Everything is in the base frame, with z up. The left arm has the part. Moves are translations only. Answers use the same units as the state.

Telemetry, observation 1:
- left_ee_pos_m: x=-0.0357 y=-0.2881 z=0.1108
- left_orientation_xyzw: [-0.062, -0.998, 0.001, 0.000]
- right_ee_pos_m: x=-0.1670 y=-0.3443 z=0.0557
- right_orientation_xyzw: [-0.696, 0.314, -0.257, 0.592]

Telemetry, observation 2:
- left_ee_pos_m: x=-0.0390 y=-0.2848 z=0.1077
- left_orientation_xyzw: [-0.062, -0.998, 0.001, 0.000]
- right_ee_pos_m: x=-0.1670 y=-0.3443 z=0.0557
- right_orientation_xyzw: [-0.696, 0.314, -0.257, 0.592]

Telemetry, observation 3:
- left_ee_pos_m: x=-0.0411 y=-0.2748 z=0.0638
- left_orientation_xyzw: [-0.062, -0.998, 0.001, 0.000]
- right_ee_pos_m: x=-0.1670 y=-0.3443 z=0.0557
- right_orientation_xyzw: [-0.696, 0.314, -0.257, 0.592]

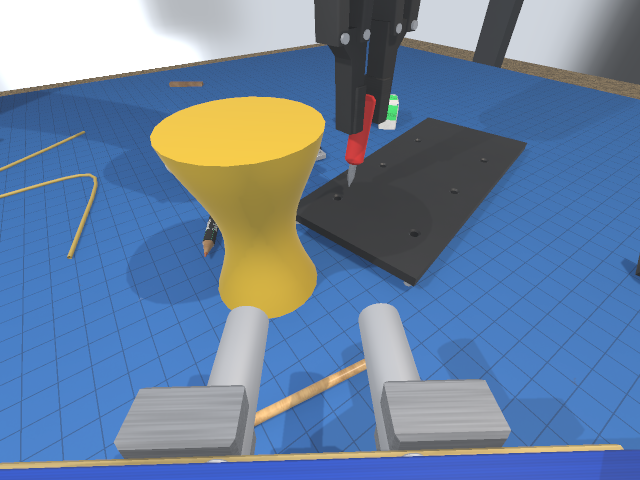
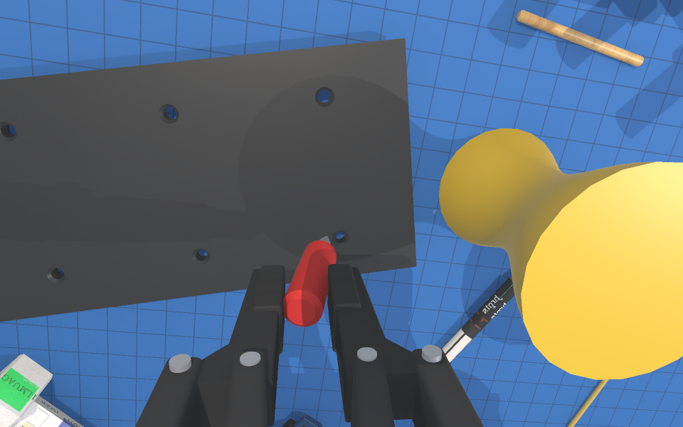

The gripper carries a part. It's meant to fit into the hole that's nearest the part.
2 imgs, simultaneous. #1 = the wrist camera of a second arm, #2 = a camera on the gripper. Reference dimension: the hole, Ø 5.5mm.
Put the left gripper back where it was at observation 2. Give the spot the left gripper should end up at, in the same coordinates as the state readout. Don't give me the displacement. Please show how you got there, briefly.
Now at x=-0.0411 y=-0.2748 z=0.0638
Move by x=0.0021 y=-0.0100 z=0.0439
x: -0.0411 + 0.0021 = -0.0390
y: -0.2748 - 0.0100 = -0.2848
z: 0.0638 + 0.0439 = 0.1077
Final answer: x=-0.0390 y=-0.2848 z=0.1077
